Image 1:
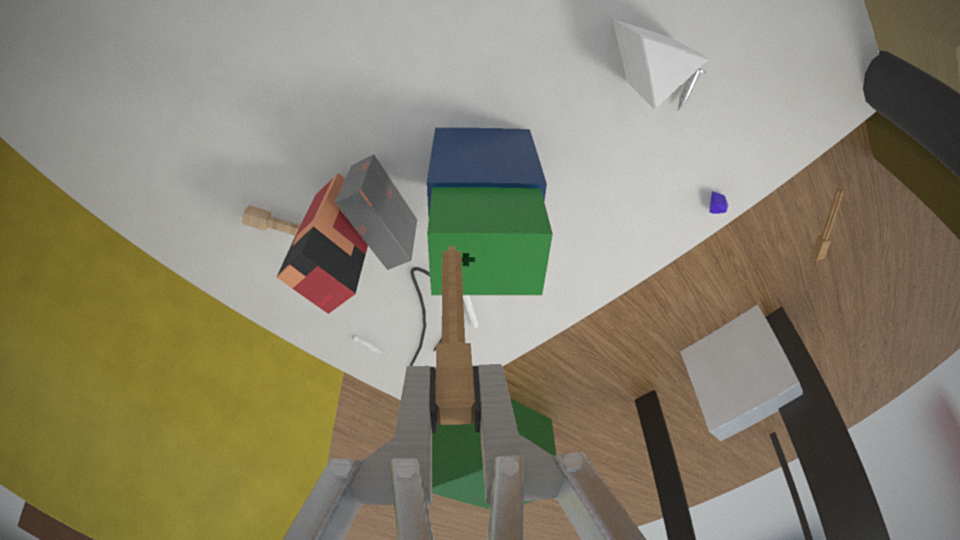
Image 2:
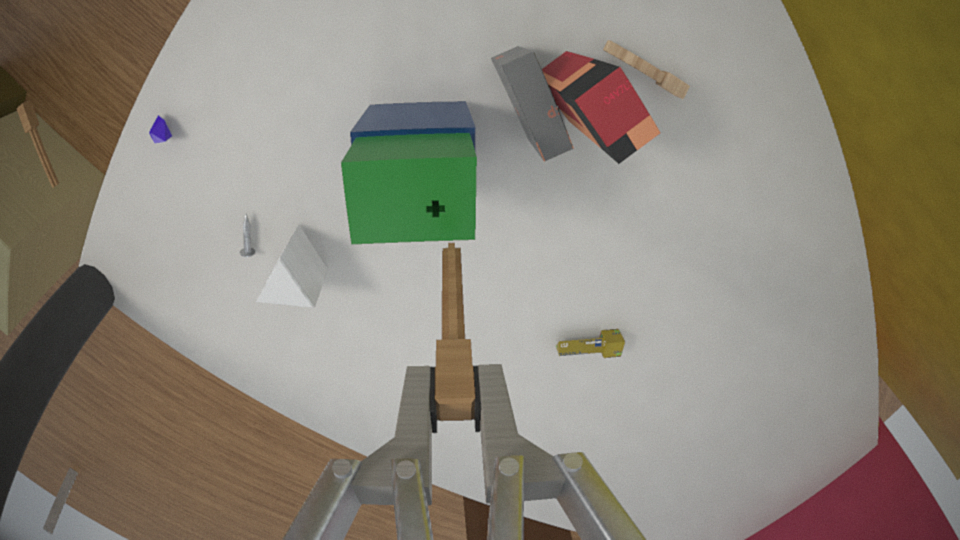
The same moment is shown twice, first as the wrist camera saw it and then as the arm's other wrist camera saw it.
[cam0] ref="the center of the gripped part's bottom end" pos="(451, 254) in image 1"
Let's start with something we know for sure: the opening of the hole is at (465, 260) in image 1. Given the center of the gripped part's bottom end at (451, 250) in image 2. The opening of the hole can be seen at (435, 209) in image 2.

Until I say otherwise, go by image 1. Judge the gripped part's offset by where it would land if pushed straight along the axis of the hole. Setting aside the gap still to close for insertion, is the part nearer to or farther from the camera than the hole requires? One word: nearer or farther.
nearer

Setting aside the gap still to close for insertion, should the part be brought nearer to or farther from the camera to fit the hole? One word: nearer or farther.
farther

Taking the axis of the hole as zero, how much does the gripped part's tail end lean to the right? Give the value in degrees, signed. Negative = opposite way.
1.9

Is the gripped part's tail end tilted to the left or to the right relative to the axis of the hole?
Right

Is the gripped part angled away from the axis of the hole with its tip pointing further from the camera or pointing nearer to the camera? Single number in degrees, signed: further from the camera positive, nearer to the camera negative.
4.6
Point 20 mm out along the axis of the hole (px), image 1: (466, 291)
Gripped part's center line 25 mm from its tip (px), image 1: (452, 294)
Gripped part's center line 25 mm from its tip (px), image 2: (452, 290)
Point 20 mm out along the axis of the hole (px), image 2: (436, 231)
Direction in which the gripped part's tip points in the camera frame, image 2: [-0.06, -0.60, 0.80]
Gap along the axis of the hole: 11.6 mm
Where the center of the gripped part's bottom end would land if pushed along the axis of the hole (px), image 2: (450, 236)
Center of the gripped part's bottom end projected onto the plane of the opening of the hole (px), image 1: (452, 236)

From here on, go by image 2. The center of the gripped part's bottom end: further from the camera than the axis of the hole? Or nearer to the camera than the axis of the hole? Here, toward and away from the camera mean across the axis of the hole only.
Further

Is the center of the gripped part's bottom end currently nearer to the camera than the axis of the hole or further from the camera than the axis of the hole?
Further

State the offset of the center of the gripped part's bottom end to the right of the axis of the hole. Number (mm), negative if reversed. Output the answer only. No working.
5.5

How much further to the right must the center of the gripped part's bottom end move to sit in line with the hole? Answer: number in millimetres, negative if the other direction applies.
-5.5
